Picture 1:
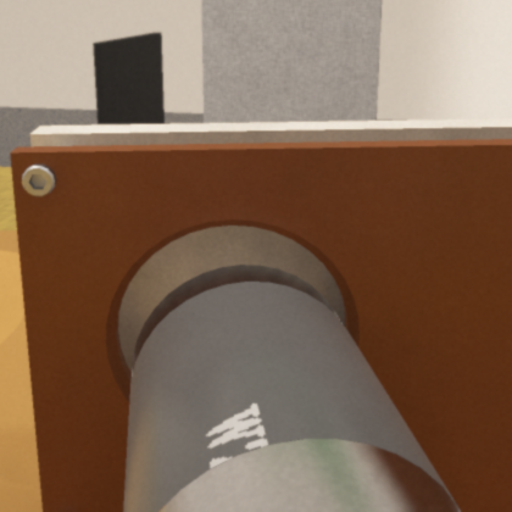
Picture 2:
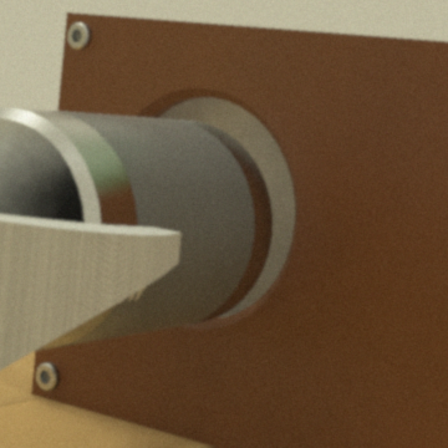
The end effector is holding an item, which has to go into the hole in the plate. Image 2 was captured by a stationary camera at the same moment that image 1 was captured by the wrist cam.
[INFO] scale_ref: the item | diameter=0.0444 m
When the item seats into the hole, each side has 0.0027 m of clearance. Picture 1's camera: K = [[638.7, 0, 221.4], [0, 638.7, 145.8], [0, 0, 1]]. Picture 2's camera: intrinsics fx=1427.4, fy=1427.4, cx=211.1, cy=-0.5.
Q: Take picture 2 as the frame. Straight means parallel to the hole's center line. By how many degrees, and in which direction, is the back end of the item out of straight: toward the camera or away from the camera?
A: 5°, toward the camera
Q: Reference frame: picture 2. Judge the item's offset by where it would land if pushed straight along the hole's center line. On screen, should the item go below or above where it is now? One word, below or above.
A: above
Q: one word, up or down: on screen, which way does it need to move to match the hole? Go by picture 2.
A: up
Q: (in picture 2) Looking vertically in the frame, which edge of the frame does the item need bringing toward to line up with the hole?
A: The top edge
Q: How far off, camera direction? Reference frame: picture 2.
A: 0.8 mm too close to the camera.
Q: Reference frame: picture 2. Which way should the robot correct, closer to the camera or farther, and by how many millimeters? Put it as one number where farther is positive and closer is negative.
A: +0.8 mm
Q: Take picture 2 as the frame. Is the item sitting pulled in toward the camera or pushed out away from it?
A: Pulled in toward the camera, 0.8 mm.
